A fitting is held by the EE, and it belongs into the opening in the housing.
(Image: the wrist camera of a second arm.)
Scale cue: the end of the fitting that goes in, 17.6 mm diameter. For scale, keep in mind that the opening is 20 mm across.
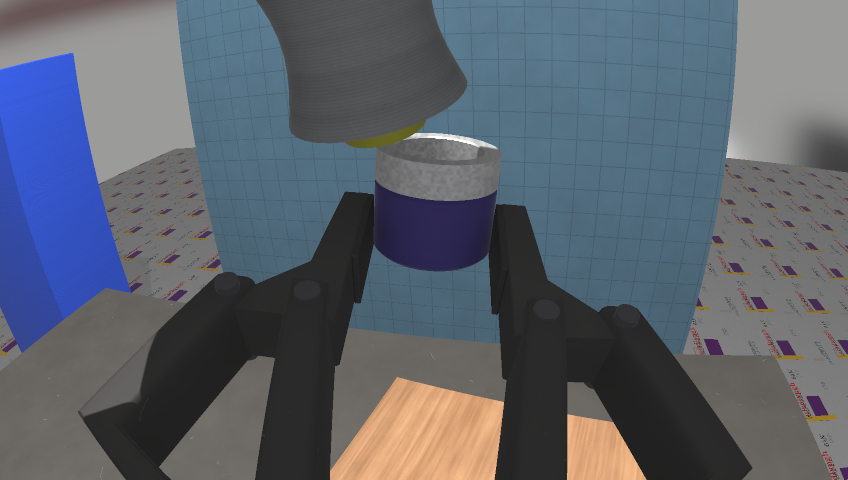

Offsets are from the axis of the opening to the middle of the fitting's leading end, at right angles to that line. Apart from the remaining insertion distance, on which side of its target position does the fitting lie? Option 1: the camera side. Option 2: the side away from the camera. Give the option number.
1
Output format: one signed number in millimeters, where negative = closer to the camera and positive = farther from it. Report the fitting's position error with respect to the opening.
-10.2
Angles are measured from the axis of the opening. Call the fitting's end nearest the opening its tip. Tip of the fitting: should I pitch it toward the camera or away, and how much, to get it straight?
Toward, 14°
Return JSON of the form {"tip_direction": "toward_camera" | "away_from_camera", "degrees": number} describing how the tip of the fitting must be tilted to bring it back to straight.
{"tip_direction": "toward_camera", "degrees": 14}
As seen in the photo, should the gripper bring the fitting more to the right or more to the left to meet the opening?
It should bring it more to the right.
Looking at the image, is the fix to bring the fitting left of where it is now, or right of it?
The fix is to bring it right.
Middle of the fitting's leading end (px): (384, 126)
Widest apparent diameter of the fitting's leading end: 85 px
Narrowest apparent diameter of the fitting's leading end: 34 px
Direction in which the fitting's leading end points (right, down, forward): [0.20, 0.76, 0.62]
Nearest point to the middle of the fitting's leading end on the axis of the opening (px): (441, 120)
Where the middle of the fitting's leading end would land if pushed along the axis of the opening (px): (383, 156)
